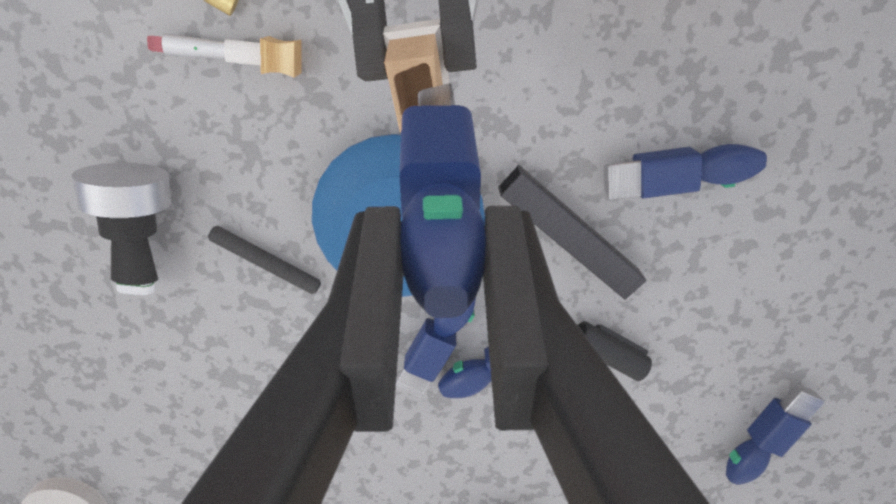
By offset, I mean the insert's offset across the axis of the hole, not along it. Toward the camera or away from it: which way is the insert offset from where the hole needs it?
Away
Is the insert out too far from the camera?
Yes
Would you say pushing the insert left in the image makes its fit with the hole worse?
No
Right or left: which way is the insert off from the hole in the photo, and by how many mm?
Right, 5.7 mm
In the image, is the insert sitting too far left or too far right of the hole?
Right
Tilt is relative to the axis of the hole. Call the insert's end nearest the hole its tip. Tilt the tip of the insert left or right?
Right
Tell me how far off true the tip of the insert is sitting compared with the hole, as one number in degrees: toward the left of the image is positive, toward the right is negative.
2.4°
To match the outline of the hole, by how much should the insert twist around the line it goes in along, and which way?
Anticlockwise, 8.2°.
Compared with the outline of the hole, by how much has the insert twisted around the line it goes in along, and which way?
Clockwise, 8.2°.
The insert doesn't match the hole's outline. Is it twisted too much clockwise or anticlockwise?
clockwise
